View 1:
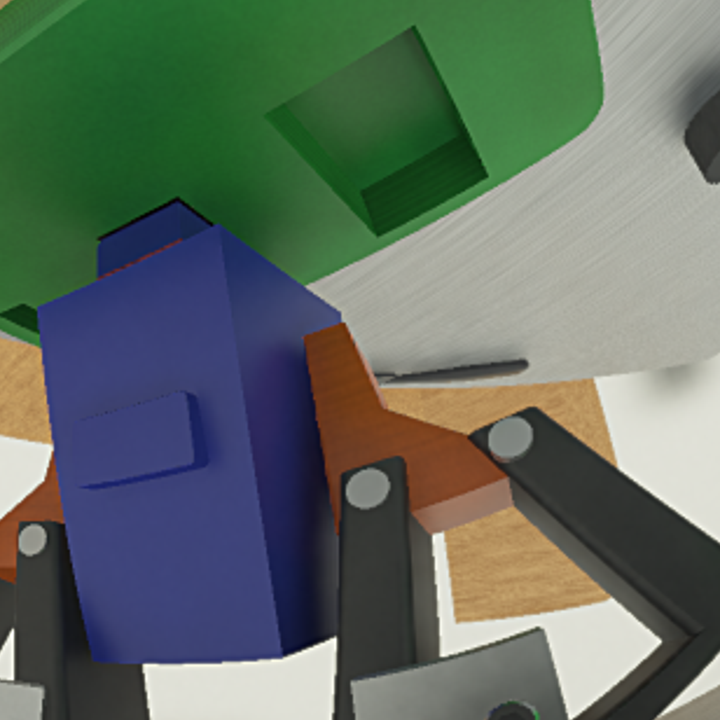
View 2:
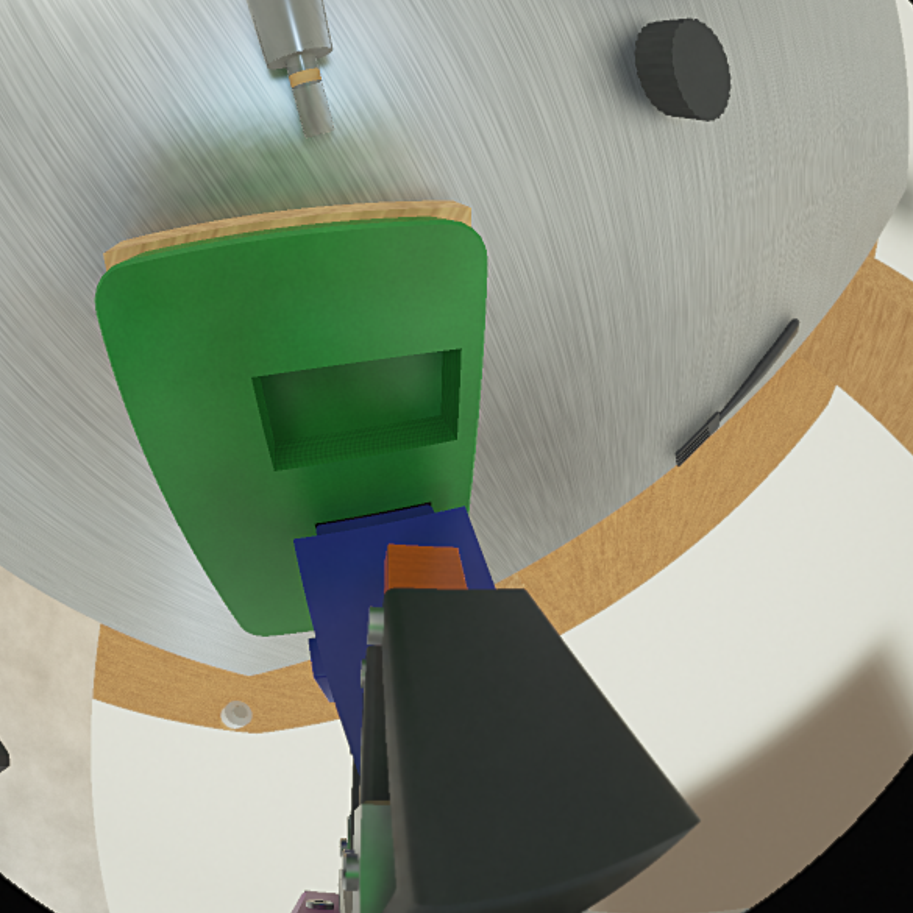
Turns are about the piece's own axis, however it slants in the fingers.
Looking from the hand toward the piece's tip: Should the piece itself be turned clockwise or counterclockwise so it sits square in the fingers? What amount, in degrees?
9 degrees clockwise
